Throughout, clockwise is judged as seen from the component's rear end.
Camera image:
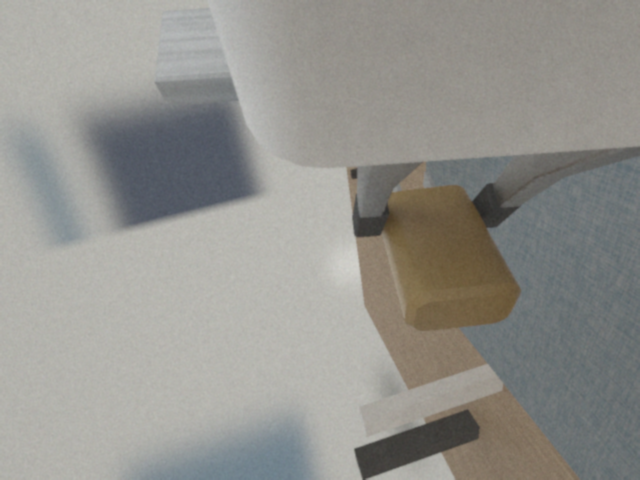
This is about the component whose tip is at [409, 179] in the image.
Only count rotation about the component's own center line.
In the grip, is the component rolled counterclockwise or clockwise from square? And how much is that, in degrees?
counterclockwise, 3.4°
